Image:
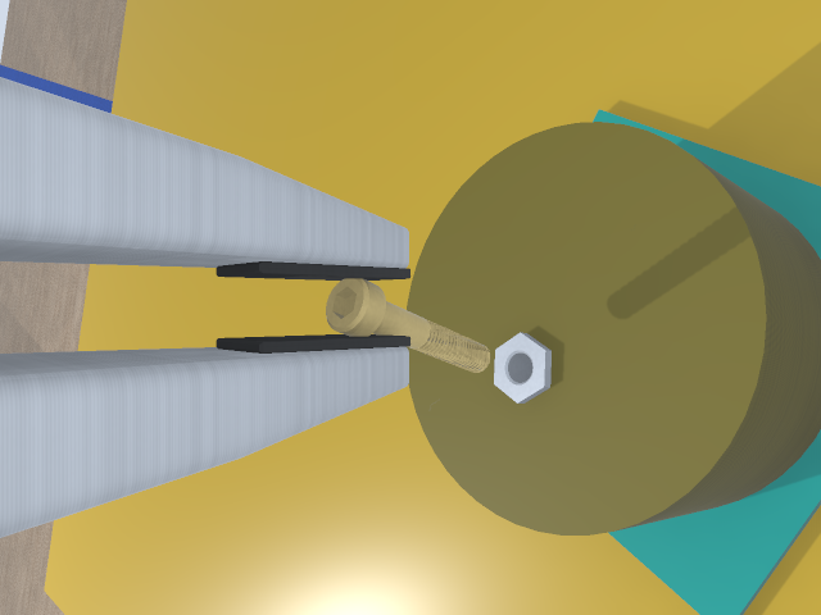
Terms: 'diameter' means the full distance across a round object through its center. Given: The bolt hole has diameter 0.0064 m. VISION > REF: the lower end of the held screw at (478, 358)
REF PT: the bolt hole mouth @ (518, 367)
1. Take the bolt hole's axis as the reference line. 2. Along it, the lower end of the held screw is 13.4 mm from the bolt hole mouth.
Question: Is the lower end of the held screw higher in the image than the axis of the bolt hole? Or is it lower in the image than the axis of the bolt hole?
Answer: higher
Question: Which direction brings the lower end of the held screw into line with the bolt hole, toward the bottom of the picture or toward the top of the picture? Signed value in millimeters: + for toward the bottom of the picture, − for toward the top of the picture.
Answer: 1.0
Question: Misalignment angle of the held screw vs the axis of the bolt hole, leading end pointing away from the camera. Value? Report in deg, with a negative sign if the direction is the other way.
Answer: 5
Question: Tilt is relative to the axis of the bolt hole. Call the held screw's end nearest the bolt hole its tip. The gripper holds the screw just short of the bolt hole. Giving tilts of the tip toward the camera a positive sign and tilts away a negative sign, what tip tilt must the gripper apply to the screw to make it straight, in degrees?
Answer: +5°
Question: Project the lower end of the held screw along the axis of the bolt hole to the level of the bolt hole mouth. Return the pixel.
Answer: (518, 362)
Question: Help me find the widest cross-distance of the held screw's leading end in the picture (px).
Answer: 29 px
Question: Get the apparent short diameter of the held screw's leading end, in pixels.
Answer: 24 px
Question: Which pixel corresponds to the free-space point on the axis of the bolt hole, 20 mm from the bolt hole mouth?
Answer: (456, 361)
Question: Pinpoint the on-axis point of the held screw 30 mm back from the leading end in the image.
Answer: (380, 317)
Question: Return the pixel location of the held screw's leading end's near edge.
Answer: (490, 360)
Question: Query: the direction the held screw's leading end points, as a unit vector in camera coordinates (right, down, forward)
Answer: [0.62, 0.28, 0.73]
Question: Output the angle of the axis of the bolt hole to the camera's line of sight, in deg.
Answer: 36°
